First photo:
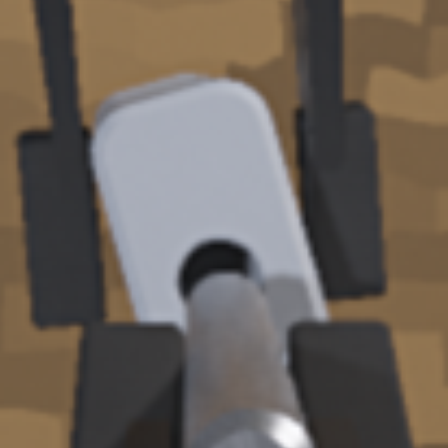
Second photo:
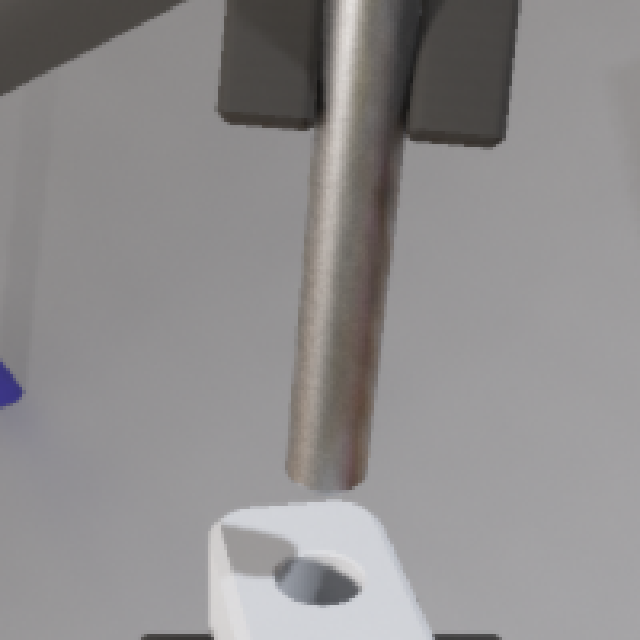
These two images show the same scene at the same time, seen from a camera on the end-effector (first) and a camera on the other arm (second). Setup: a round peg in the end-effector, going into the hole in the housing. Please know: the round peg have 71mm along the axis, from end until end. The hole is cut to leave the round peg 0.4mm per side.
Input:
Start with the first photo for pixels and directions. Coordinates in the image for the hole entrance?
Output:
(219, 282)
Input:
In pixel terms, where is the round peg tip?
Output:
(226, 313)
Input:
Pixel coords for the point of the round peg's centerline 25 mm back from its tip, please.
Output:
(232, 354)
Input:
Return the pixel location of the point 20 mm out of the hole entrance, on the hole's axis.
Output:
(233, 308)
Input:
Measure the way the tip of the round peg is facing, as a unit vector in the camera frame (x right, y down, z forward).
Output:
[0.01, 0.03, 1.00]
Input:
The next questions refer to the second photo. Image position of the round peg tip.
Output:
(324, 479)
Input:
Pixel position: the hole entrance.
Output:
(319, 577)
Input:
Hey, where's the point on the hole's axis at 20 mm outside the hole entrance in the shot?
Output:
(328, 395)
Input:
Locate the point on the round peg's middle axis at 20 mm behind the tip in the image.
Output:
(344, 286)
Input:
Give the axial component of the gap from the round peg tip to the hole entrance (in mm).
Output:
10.0
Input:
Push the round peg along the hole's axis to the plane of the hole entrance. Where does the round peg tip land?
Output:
(320, 566)
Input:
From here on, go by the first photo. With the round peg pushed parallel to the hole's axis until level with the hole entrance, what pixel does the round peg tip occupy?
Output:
(219, 300)
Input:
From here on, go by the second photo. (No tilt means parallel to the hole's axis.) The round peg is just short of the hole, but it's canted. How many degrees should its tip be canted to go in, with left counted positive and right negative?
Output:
-3°
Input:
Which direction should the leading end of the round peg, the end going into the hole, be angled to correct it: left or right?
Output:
right
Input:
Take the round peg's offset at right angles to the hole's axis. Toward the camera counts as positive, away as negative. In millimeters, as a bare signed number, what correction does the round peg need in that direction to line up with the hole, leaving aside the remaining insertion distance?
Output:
1.8
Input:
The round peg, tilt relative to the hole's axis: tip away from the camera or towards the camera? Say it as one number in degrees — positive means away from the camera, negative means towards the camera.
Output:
0
